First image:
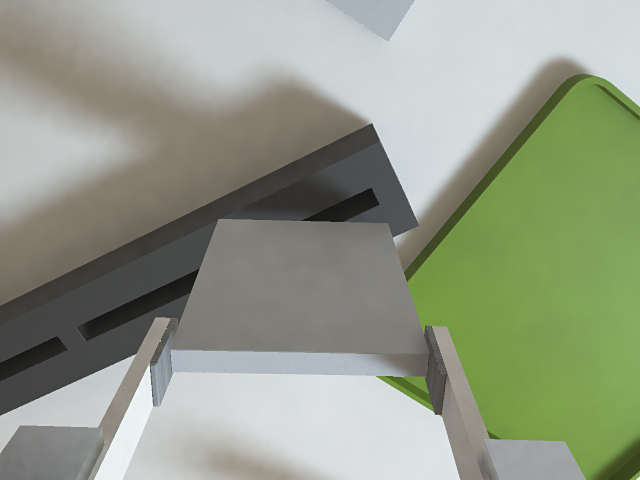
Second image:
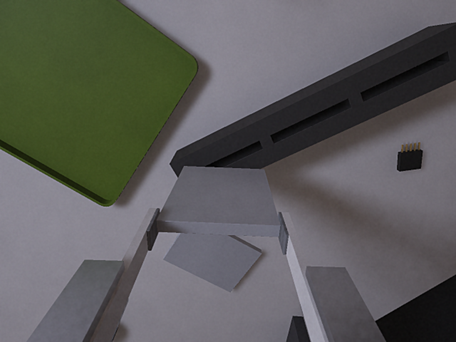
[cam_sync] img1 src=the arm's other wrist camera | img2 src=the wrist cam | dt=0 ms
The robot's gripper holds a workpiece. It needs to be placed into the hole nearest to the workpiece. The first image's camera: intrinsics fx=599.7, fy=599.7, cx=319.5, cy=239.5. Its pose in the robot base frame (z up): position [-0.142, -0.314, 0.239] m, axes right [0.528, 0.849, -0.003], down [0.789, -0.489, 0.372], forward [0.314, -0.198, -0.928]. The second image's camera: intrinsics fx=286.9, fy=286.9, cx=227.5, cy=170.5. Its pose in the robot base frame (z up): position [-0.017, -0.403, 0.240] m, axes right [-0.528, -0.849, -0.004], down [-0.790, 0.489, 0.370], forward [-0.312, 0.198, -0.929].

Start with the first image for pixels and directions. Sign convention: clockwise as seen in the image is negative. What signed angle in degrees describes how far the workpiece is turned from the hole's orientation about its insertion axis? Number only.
-29
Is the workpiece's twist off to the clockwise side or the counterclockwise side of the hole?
clockwise
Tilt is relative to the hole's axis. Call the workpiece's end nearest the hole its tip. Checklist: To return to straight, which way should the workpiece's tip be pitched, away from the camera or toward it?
The tip should be pitched 2° away from the camera.
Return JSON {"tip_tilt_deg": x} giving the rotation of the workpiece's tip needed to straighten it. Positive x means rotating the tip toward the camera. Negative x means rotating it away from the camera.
{"tip_tilt_deg": -2}
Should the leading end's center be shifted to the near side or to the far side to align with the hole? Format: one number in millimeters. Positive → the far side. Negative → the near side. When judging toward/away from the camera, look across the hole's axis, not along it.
4
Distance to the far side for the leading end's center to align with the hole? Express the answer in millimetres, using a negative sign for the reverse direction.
4
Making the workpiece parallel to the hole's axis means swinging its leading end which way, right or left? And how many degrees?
right, 1°
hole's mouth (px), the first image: [301, 230]
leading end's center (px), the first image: [303, 229]
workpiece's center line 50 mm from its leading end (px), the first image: [301, 299]
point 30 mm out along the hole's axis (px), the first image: [298, 264]
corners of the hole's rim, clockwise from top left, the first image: [226, 256], [371, 187], [379, 204], [235, 271]
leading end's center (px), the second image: [224, 171]
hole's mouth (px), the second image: [225, 161]
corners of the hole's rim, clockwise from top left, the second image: [189, 173], [259, 140], [263, 148], [193, 181]
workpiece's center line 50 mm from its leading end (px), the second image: [220, 201]
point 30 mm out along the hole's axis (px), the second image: [225, 176]
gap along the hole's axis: 10 mm
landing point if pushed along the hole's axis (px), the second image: [224, 166]
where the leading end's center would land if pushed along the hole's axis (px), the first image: [304, 219]
